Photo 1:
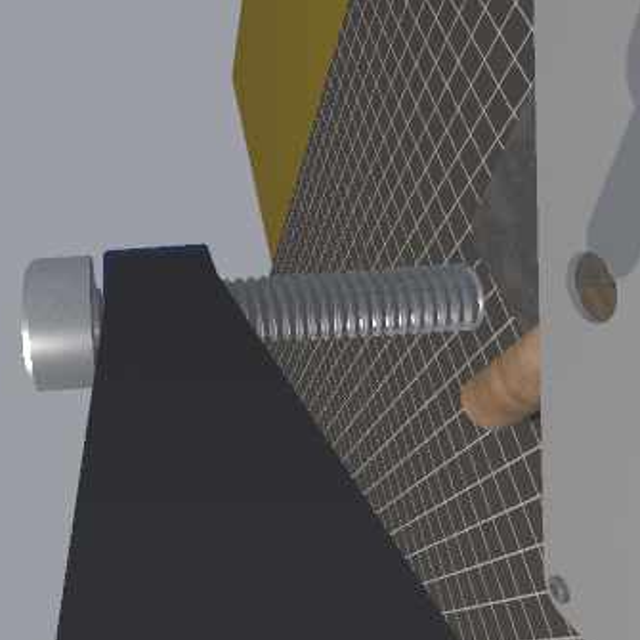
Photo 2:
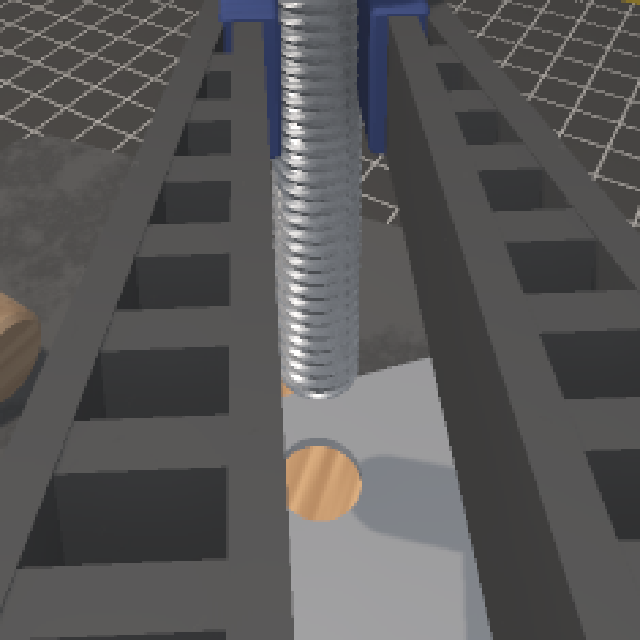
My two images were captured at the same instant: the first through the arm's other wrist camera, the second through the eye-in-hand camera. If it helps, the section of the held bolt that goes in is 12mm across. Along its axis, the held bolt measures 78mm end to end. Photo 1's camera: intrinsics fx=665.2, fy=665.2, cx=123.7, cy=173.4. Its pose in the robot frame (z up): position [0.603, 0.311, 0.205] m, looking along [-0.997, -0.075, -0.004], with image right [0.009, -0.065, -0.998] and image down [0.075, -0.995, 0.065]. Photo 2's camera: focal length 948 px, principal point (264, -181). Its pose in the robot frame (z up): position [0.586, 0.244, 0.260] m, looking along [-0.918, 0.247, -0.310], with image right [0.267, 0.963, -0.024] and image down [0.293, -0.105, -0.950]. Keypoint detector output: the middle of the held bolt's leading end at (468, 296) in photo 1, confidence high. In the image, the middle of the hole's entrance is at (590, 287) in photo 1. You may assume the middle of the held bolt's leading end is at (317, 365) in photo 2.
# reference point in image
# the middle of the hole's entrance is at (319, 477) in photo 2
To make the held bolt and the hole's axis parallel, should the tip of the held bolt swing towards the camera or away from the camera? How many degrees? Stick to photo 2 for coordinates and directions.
0°
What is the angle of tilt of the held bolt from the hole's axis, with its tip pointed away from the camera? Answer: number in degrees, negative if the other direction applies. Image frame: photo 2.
0
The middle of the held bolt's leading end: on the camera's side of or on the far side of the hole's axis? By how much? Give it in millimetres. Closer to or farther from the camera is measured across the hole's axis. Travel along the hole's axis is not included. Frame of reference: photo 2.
Camera's side, 0.2 mm
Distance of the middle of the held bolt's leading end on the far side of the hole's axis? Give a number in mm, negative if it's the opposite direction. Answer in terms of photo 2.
-0.2
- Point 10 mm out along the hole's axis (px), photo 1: (534, 290)
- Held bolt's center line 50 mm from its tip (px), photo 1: (187, 314)
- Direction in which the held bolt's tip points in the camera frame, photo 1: [1.00, -0.06, 0.01]
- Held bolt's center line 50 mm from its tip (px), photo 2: (316, 57)
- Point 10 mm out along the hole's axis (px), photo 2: (318, 426)
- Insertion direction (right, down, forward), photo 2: [0.02, 0.95, 0.31]
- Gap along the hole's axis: 21.7 mm
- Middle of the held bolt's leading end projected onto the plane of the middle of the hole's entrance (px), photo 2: (318, 478)
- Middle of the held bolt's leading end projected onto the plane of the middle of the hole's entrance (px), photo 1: (590, 287)
